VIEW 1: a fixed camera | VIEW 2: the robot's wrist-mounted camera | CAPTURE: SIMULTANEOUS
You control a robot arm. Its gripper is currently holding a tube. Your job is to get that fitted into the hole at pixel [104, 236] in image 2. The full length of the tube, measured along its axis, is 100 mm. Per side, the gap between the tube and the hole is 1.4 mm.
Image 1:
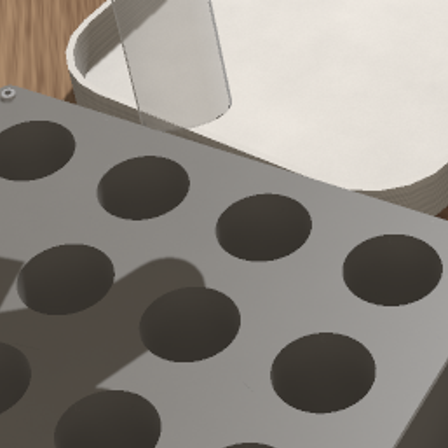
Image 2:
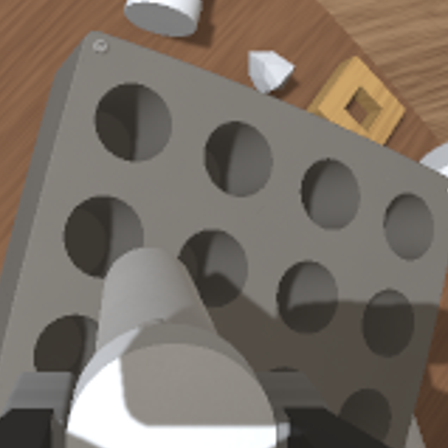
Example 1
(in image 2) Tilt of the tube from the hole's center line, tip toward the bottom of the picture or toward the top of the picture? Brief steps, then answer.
Tip at (148, 290)
50 mm back along its center line: (156, 342)
If it were straight, that would be at (229, 297)
The difference has a component of 41.4 px toward the bottom of the picture
At about 4.92 px/mm, that's 41.4 / 4.92 = 8.4 mm
Its tail end leans asin(8.4 / 50) = 10° that way, so its tip points toward the top of the picture
Final answer: up

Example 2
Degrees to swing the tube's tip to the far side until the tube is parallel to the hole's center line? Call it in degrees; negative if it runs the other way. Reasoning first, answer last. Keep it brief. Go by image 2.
Tip at (148, 290)
50 mm back along its center line: (156, 342)
If it were straight, that would be at (229, 297)
The difference has a component of 68.5 px to the near side
At about 4.54 px/mm, that's 68.5 / 4.54 = 15.1 mm
Its tail end leans asin(15.1 / 50) = 18° that way, so its tip points to the far side
Final answer: -18
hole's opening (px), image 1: (263, 227)
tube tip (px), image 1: (187, 114)
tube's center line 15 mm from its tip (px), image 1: (174, 57)
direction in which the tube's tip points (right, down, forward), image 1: [0.17, 0.84, 0.52]
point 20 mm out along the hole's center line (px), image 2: (123, 233)
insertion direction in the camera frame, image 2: [-0.30, -0.10, 0.95]
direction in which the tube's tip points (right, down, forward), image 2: [0.00, -0.28, 0.96]
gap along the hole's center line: 38.2 mm
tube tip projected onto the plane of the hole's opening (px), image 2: (108, 287)
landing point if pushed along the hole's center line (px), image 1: (205, 223)
